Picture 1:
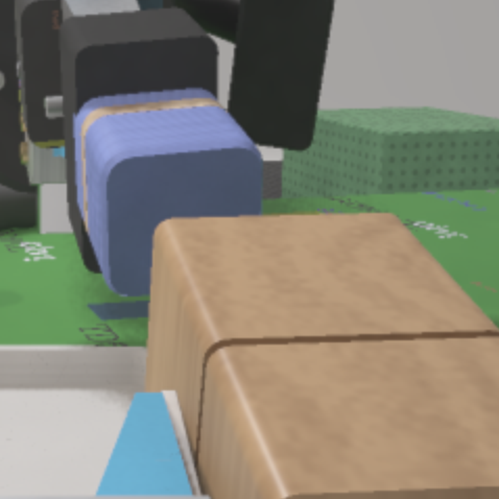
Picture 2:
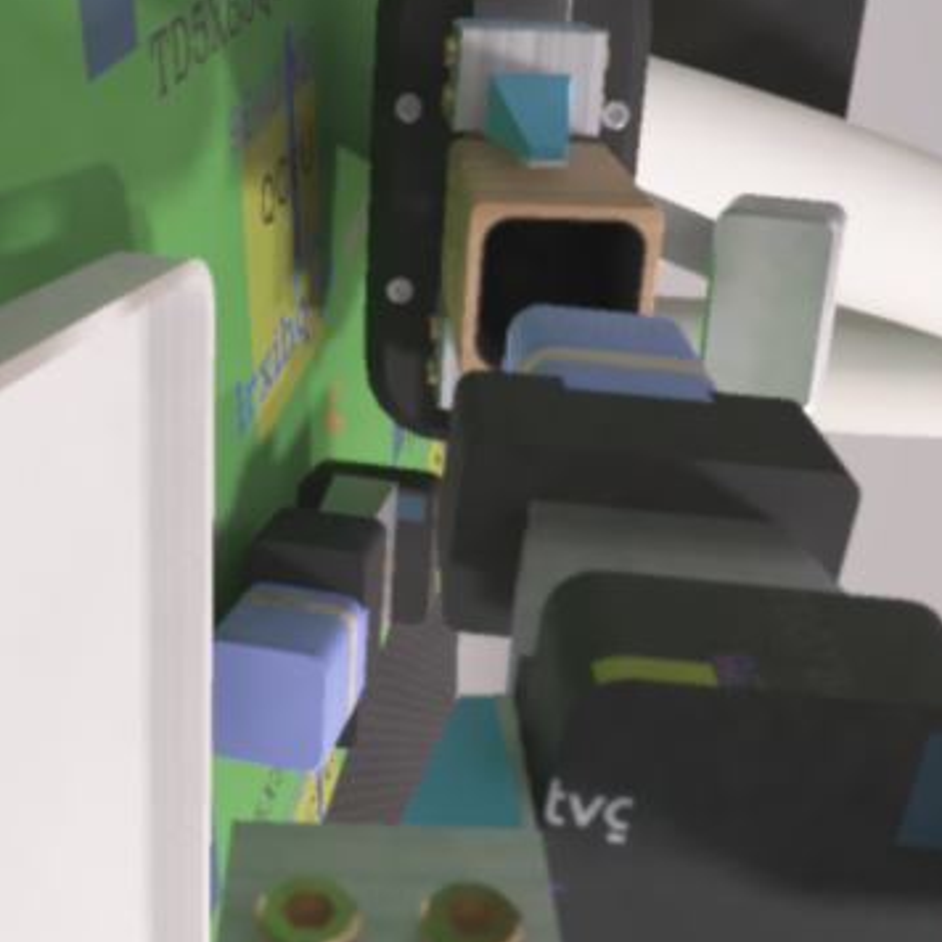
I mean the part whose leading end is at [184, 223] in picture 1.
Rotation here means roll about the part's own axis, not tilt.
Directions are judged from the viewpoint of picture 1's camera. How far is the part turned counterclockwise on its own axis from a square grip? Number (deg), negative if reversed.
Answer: 4
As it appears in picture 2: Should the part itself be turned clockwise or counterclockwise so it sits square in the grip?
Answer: Counterclockwise
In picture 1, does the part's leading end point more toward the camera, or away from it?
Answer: Toward
